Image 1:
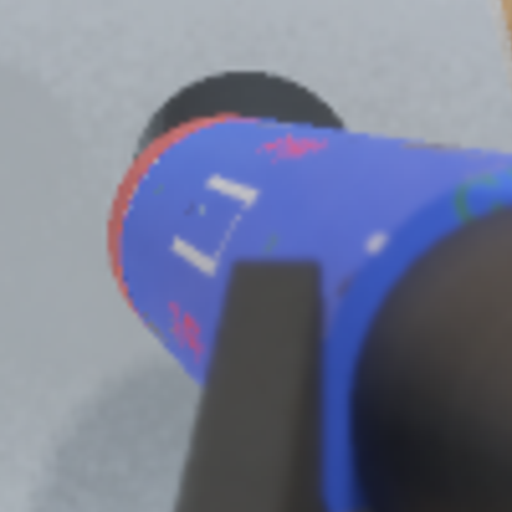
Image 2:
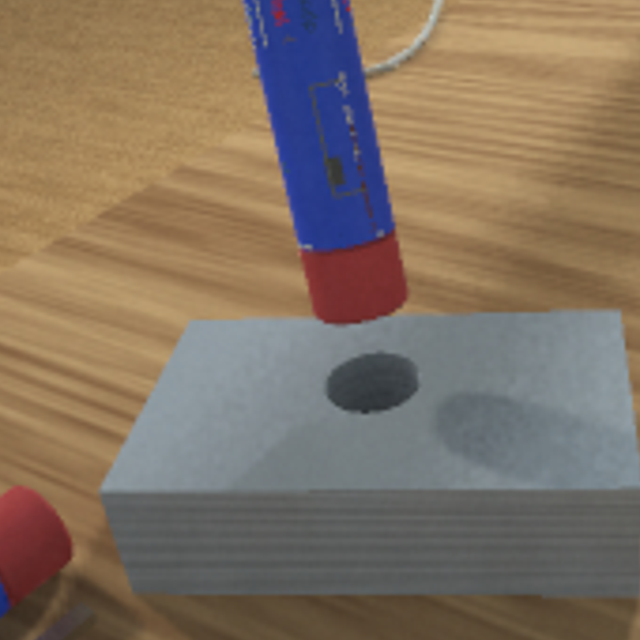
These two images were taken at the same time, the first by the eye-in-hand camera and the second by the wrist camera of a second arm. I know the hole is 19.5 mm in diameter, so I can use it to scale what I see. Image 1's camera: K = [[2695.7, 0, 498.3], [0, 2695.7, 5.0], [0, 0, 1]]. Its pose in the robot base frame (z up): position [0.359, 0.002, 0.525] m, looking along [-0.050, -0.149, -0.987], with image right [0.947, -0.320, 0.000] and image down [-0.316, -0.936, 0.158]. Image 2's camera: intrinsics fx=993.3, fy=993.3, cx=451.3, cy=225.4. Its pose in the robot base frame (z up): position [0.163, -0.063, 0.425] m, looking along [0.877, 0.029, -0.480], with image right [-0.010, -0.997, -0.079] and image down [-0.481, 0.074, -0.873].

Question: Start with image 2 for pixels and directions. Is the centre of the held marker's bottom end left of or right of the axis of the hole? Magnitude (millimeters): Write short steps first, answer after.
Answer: Leading end at (362, 308), hole at (373, 381)
Gap along the axis ≈ 17.5 mm
Pushed straight in, it lands at (373, 381)
Its miss has a component of 0.3 px right
Scale that way ≈ 5.01 px/mm
Offset = 0.3 / 5.01 = 0.1 mm
Answer: 0.1 mm right

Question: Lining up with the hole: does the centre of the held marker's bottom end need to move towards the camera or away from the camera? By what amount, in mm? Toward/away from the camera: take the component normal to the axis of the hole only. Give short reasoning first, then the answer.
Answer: Image 2: leading end at (362, 308), hole at (373, 381)
Image 1: leading end at (226, 234), hole at (246, 184)
Let g be the gap along the axis, d the offset away from image 2's camera, and s the offset to the right in image 2
s ≈ 0.1 mm
In image 2 it looks 14.0 mm out along the axis: 0.8 g + 0.6 d = 14.0
In image 1 it looks 4.2 mm out along the axis: 0.24 g - 0.74 d + 0.62 s = 4.2
Solving: g = 17.4 mm, d = 0.1 mm
Answer: 0.1 mm towards

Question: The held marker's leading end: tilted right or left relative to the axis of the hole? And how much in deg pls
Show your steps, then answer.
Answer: Leading end at (362, 308)
50 mm back along its center line: (306, 49)
If it were straight, that would be at (326, 60)
The difference has a component of 18.1 px left
At about 5.78 px/mm, that's 18.1 / 5.78 = 3.1 mm
Its back end leans asin(3.1 / 50) = 4° that way, so its leading end points right
Answer: 4 degrees right

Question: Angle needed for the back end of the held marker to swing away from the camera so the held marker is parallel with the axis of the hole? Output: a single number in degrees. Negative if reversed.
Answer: -16
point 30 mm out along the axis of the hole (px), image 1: (208, 275)
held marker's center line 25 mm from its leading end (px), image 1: (266, 256)
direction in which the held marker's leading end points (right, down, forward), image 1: [-0.21, 0.02, 0.98]
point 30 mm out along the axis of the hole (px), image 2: (354, 253)
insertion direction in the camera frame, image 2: [0.08, 0.87, 0.48]
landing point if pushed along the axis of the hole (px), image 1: (247, 184)
